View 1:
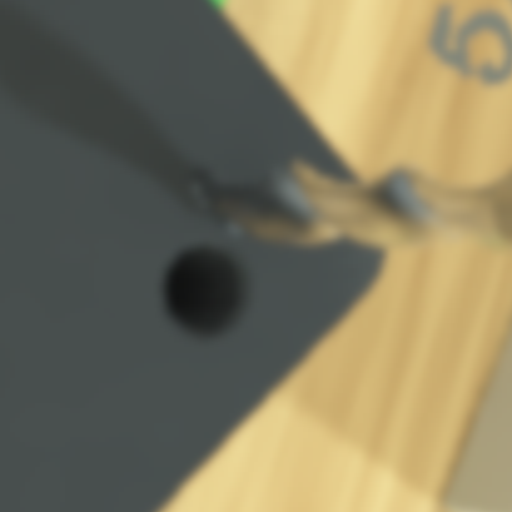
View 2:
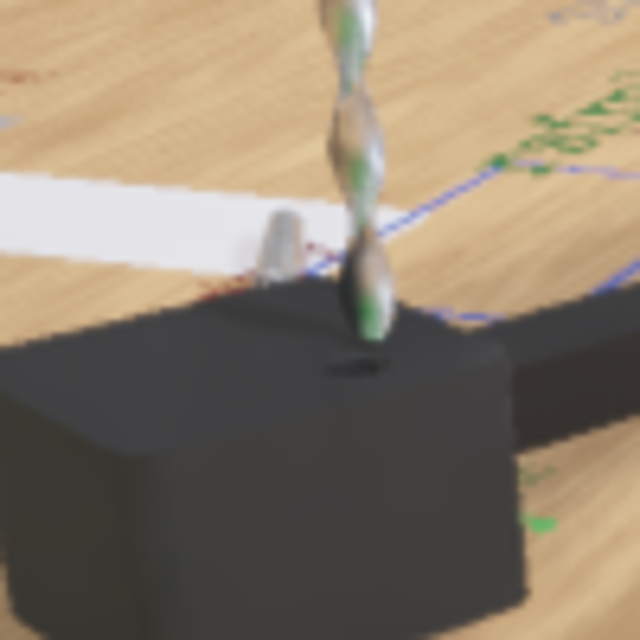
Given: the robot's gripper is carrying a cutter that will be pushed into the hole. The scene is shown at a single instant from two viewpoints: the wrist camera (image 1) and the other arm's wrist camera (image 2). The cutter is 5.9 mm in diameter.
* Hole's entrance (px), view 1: [205, 288]
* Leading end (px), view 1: [216, 199]
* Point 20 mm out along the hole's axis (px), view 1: [329, 298]
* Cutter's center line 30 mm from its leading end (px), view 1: [435, 205]
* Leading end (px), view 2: [368, 332]
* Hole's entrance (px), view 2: [355, 364]
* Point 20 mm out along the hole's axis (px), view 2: [331, 178]
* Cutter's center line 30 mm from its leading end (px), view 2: [350, 53]
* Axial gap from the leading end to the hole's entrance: 1.3 mm
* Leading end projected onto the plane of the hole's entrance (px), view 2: [370, 344]
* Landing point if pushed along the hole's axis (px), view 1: [208, 199]
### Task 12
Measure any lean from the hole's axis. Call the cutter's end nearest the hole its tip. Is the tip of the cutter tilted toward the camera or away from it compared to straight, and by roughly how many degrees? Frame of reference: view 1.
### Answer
Toward the camera, 3°
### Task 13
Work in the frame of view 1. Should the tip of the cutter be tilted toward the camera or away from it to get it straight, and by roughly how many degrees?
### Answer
Away from the camera, 3°
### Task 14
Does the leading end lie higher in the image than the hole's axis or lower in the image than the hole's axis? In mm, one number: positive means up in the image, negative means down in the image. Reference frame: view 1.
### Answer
6.5
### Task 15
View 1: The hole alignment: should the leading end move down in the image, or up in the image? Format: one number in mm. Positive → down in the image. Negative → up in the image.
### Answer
6.5
